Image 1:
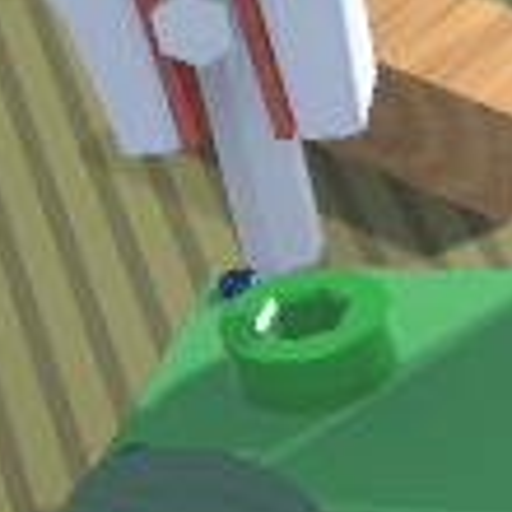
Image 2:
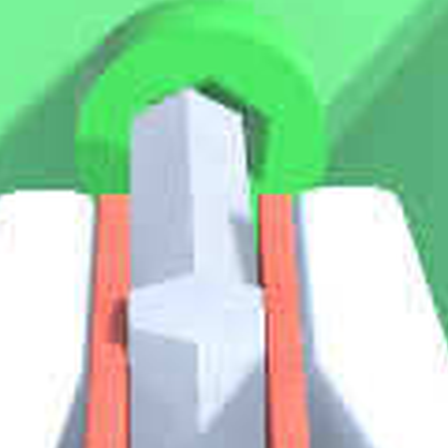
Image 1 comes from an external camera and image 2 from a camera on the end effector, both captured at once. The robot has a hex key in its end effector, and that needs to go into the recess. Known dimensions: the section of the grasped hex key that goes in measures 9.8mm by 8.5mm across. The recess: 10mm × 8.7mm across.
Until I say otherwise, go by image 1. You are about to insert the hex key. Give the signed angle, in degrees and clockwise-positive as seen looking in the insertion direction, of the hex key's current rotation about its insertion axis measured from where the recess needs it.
-8°
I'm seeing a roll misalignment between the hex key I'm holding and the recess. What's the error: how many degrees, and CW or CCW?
8° CCW
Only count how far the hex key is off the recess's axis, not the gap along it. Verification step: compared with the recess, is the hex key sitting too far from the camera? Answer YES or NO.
YES
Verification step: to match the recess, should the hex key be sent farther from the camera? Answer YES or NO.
NO
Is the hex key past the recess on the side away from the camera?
Yes
